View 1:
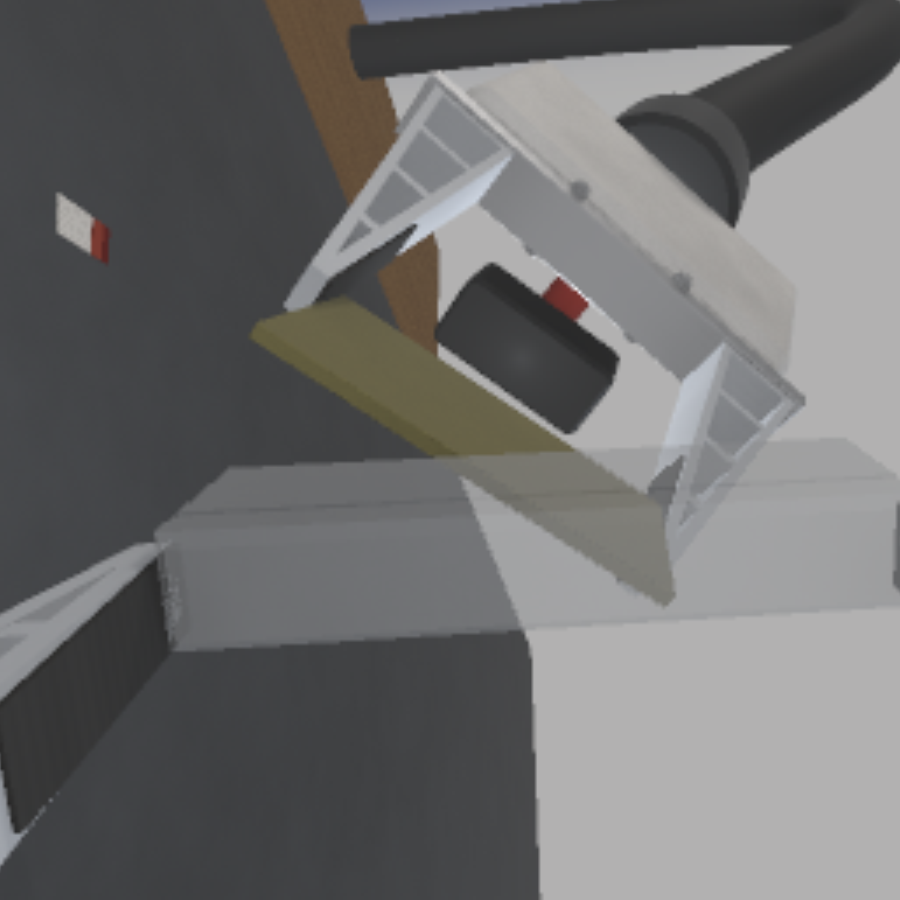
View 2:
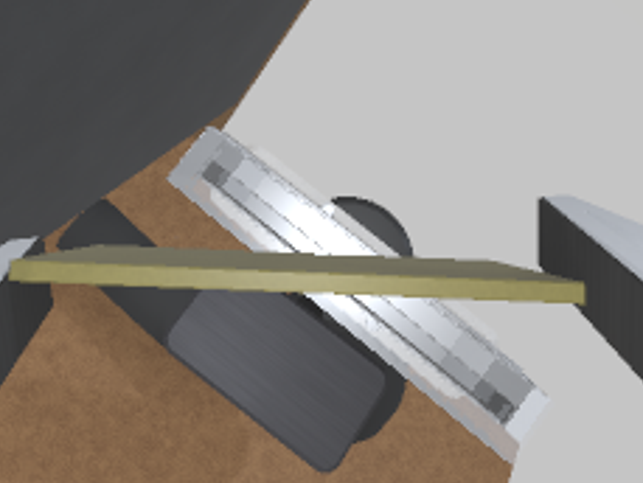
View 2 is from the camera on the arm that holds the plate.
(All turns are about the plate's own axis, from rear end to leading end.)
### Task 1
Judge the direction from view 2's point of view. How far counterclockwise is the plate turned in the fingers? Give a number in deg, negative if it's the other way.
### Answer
-7
